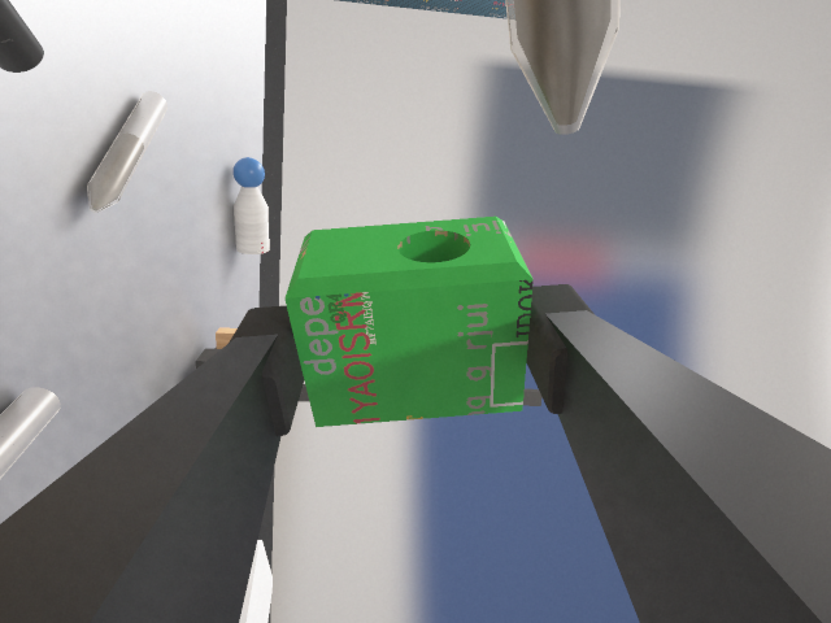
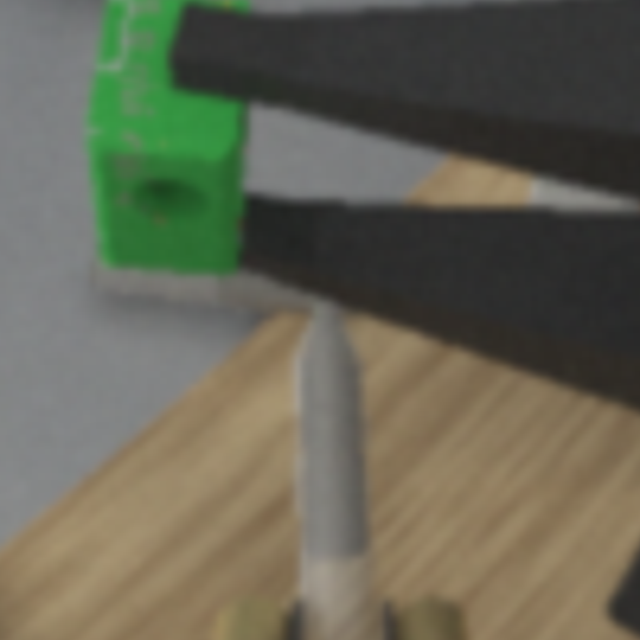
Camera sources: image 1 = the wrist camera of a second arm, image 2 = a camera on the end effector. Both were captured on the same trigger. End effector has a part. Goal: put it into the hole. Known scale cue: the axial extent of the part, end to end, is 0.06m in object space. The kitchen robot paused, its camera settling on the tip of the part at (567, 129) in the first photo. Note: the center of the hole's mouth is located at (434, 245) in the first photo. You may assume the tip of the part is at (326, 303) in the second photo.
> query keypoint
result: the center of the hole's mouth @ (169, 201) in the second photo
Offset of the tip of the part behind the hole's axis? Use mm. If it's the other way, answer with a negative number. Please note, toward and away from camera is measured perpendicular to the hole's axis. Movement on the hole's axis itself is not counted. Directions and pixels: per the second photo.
-13

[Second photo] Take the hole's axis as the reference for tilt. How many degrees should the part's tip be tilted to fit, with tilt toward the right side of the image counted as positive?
5°

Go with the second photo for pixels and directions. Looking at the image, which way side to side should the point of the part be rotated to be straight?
Right

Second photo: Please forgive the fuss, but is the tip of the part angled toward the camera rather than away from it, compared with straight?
Yes
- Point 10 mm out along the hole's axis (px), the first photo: (431, 184)
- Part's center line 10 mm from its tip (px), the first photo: (562, 11)
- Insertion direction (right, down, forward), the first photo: [0.06, 0.83, 0.55]
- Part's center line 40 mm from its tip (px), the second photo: (338, 599)
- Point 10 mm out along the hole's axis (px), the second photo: (162, 258)
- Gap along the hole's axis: 22 mm
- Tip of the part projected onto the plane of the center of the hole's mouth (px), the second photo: (333, 166)
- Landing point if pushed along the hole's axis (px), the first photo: (546, 322)

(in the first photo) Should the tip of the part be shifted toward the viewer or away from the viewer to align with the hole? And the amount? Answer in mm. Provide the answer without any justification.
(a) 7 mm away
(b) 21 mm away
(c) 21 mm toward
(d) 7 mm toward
b

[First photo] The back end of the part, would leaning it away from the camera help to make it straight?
Yes

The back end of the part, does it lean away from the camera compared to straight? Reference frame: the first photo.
No
